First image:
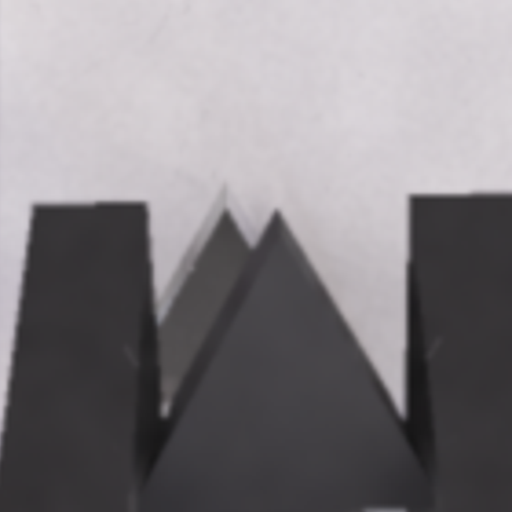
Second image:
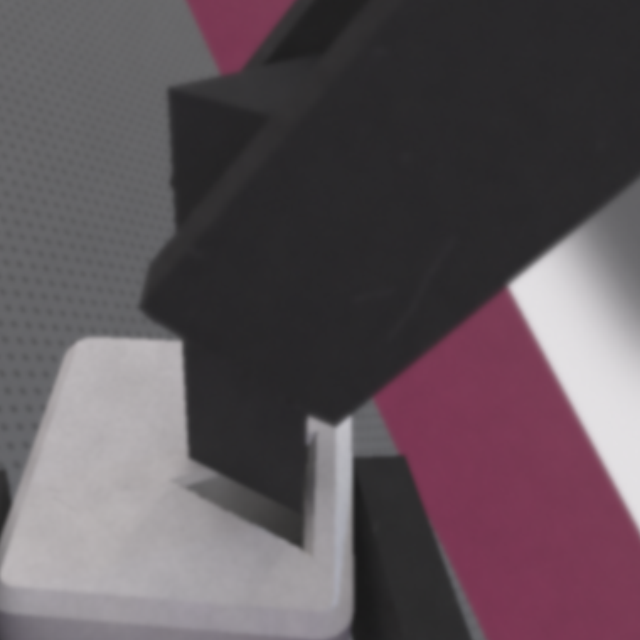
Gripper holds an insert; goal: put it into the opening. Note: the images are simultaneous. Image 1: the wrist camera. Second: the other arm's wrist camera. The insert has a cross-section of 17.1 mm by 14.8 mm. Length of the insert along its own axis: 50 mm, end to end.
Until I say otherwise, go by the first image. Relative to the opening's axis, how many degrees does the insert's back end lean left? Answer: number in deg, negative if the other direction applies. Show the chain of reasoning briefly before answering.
Tip at [279, 332]
30 mm back along its center line: [282, 376]
If it were straight, that would be at [282, 376]
The difference has a component of 0.0 px left
At about 15.77 px/mm, that's 0.0 / 15.77 = 0.0 mm
Its back end leans asin(0.0 / 30) = 0° that way
Answer: 0
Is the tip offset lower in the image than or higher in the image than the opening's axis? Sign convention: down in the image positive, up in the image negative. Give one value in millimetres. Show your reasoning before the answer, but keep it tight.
Tip at [279, 332], opening at [227, 338]
Gap along the axis ≈ 0.2 mm
Pushed straight in, it lands at [279, 332]
Its miss has a component of 6.1 px up in the image
Scale that way ≈ 12.85 px/mm
Offset = 6.1 / 12.85 = 0.5 mm
Answer: -0.5
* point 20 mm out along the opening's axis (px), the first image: [221, 366]
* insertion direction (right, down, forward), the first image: [0.01, 0.05, 1.00]
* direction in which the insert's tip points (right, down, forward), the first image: [0.01, 0.05, 1.00]
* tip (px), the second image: [264, 462]
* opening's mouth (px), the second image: [265, 486]
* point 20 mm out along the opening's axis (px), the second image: [268, 364]
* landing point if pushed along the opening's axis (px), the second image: [264, 462]
